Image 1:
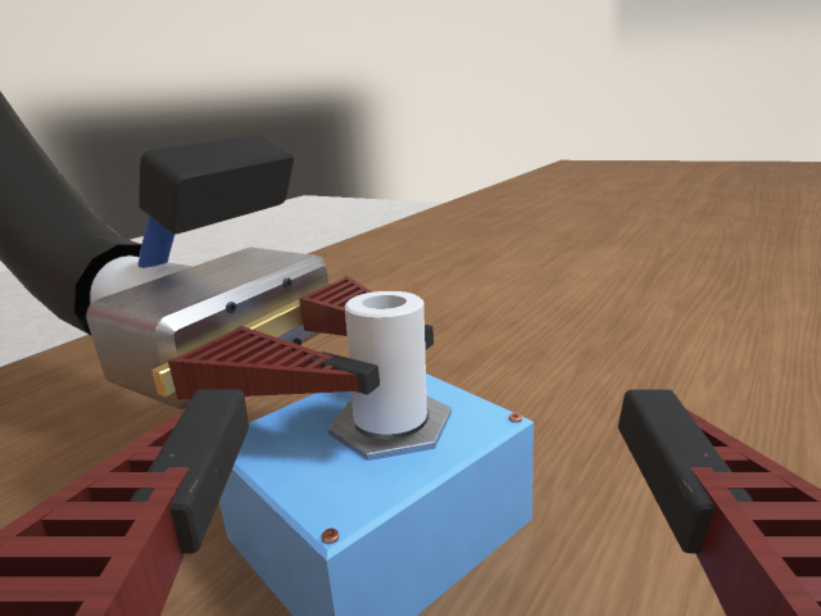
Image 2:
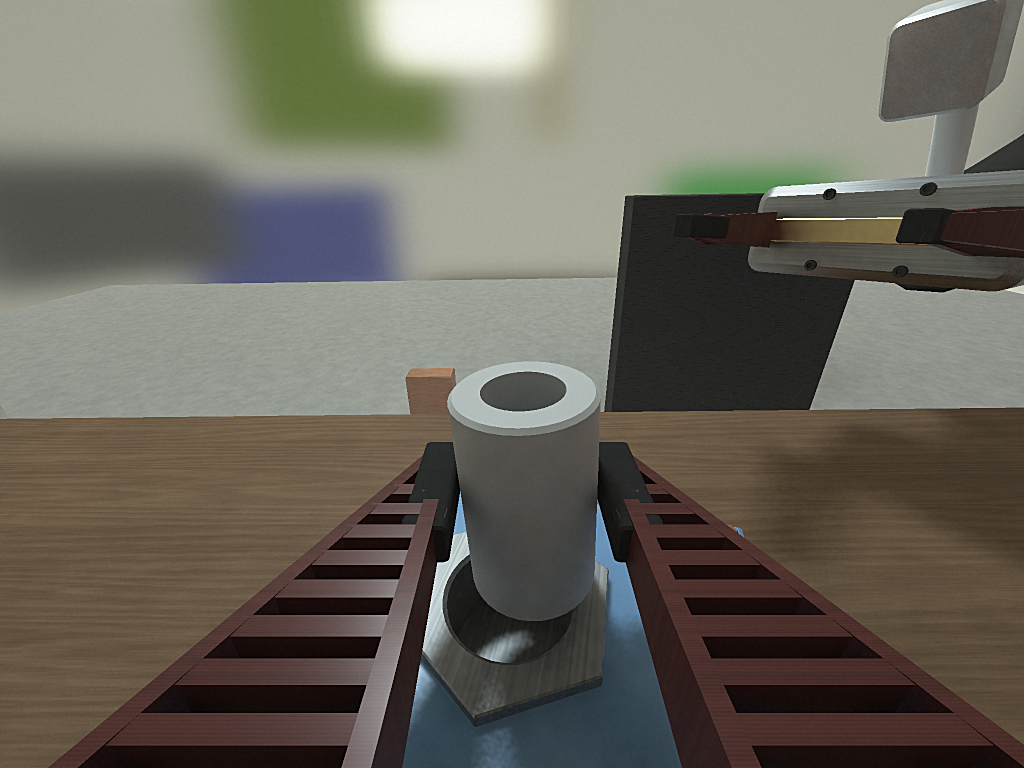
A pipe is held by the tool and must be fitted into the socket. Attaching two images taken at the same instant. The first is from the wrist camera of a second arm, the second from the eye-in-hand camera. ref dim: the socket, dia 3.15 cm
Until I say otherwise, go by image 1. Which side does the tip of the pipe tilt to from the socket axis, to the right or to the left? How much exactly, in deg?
1.9° left

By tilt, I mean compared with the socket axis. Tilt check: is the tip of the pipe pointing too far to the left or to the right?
left

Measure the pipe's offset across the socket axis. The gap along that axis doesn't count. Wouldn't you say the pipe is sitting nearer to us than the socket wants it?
Yes

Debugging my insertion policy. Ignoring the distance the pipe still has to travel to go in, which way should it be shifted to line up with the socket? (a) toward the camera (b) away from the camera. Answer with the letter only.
b

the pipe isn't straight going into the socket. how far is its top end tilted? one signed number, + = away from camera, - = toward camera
+2.1°
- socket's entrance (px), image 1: [390, 416]
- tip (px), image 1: [390, 414]
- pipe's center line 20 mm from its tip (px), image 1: [387, 370]
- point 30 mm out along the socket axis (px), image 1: [385, 354]
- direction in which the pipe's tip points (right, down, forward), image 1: [0.03, 0.95, 0.32]
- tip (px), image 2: [533, 563]
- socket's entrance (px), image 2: [510, 594]
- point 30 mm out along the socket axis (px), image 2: [507, 501]
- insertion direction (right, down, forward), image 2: [0.02, 0.90, 0.44]
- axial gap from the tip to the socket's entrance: 6 mm
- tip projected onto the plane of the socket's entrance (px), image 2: [532, 578]
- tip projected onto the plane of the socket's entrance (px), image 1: [391, 426]

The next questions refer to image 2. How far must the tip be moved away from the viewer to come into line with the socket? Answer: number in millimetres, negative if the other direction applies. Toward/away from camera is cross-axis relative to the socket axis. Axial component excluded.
-5

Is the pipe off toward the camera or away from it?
away

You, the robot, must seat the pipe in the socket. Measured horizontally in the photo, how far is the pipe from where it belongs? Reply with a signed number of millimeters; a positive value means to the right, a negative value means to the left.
+6 mm

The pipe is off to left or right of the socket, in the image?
Right
